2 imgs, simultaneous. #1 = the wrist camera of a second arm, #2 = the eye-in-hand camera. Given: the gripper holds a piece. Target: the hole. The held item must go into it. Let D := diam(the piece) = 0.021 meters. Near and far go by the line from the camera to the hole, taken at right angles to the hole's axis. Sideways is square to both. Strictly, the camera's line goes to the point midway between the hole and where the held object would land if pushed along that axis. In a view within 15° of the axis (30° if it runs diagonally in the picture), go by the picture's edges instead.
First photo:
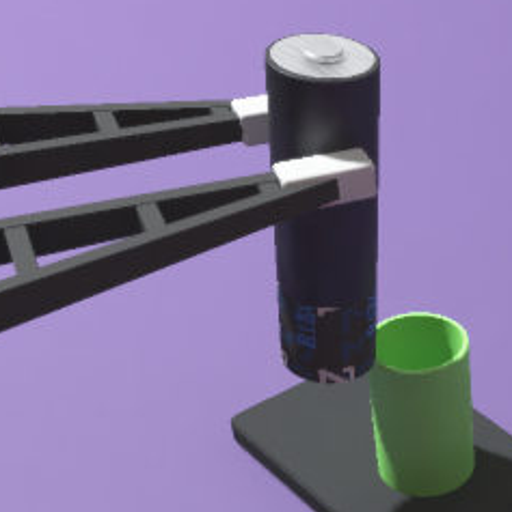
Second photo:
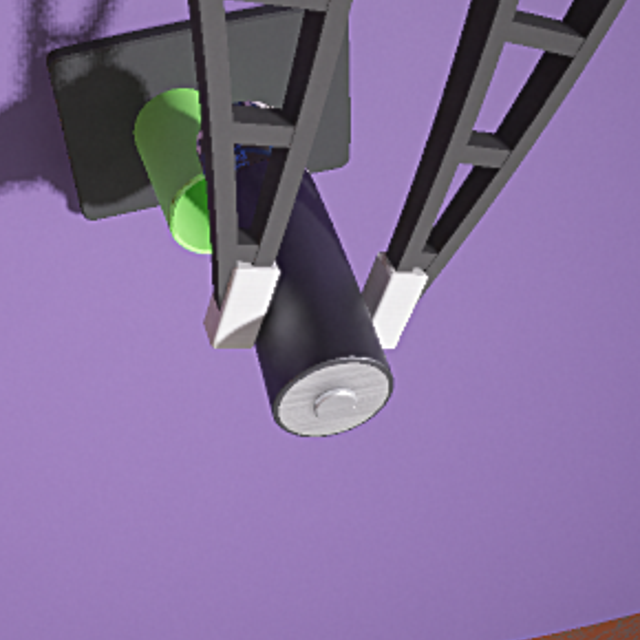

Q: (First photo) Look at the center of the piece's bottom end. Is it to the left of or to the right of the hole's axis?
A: left
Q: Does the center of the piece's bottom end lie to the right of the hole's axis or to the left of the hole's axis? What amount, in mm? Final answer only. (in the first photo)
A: left, 20.2 mm
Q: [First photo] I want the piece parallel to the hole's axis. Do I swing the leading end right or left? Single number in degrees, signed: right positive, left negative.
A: +6
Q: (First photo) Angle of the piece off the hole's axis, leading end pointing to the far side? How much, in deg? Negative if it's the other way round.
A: +1
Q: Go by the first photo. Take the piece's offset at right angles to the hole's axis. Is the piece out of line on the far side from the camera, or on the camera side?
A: On the camera side, 5.4 mm.
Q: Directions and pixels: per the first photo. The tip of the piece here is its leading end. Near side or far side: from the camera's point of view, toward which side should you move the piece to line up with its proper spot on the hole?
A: Far side
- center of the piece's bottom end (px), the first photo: (329, 355)
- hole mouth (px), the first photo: (416, 341)
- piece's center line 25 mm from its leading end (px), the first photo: (327, 262)
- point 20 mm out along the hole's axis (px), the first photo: (411, 268)
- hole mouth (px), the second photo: (218, 213)
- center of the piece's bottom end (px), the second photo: (242, 140)
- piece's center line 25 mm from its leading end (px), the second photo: (271, 215)
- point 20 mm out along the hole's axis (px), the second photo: (243, 268)
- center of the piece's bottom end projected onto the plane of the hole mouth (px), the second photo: (239, 135)
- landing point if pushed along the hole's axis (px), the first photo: (330, 363)
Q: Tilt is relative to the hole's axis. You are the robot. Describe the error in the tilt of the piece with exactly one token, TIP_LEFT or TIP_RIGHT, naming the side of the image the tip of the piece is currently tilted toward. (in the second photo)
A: TIP_RIGHT
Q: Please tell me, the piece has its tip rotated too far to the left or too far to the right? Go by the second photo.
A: Too far to the right.
